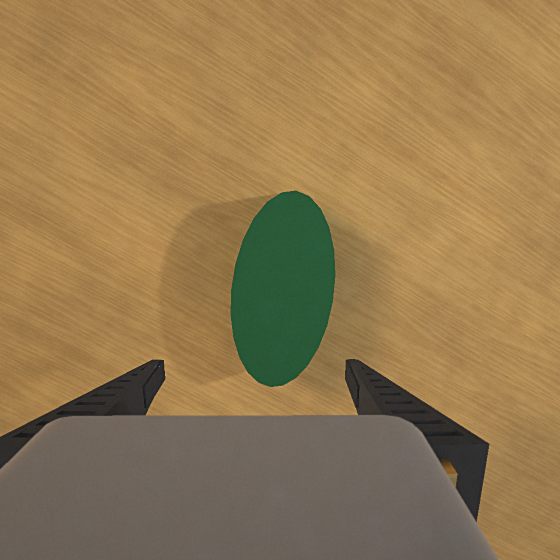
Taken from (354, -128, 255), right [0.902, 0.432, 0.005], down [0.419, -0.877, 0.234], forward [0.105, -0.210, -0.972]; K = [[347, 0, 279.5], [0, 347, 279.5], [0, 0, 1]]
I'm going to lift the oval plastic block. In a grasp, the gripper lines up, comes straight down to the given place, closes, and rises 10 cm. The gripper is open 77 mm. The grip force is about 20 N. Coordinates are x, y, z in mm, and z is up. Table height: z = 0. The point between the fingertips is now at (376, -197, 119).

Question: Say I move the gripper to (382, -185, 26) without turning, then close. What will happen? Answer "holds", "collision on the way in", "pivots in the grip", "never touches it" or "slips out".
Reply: holds

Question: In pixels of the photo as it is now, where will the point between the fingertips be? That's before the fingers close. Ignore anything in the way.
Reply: (279, 291)

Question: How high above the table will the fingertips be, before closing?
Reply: 26 mm
